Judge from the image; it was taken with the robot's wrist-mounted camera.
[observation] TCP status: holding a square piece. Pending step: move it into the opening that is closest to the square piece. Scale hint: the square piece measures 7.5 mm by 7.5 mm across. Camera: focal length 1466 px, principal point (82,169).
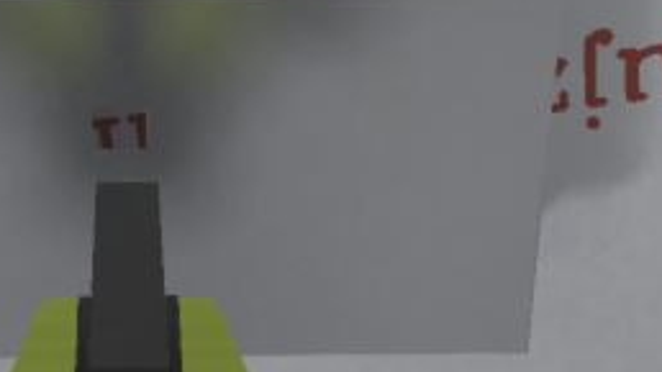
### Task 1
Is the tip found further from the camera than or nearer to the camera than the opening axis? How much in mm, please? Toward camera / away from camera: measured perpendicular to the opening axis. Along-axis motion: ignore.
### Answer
1.7 mm nearer
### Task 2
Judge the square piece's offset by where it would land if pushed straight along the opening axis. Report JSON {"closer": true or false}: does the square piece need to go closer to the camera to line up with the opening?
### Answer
{"closer": false}
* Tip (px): (127,210)
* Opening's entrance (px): (119,133)
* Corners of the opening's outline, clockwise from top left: (91,108), (146,107), (147,158), (92,159)
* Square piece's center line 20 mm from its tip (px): (128,282)
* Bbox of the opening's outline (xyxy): [91, 107, 147, 159]
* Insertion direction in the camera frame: [0.03, -0.37, 0.93]
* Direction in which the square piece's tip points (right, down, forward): [0.03, -0.37, 0.93]
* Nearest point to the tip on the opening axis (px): (119,223)
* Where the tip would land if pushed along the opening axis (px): (126,122)
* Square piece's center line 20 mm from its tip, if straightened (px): (128,282)
